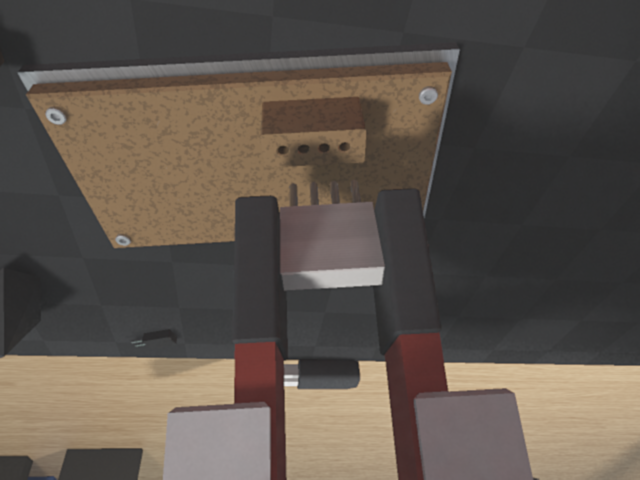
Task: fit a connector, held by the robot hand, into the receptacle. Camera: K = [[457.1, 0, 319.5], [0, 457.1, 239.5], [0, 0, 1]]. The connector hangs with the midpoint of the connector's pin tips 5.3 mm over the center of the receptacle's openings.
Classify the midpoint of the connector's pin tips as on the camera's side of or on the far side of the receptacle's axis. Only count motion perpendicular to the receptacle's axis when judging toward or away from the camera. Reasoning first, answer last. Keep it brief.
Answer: Leading end at [323, 184], receptacle at [314, 149]
Gap along the axis ≈ 5.3 mm
Pushed straight in, it lands at [322, 170]
Its miss has a component of 22.2 px away from the camera
Scale that way ≈ 3.11 px/mm
Offset = 22.2 / 3.11 = 7.1 mm
So: far side

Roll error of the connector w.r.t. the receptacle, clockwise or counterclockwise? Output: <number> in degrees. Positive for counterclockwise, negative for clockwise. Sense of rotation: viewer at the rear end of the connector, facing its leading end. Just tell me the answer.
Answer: -1
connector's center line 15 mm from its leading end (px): [327, 228]
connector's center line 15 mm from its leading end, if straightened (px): [327, 228]
